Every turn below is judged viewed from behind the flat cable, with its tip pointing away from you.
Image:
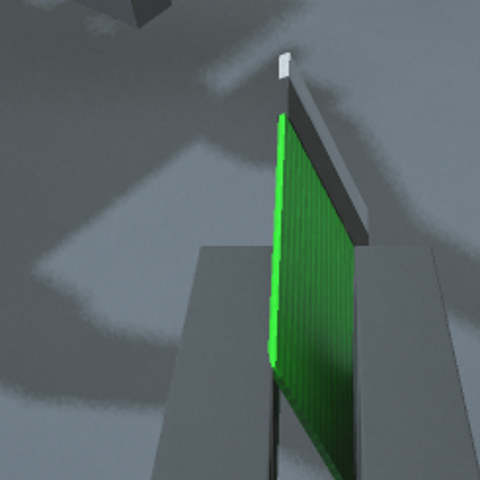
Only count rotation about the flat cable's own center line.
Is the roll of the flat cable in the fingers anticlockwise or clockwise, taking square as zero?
anticlockwise
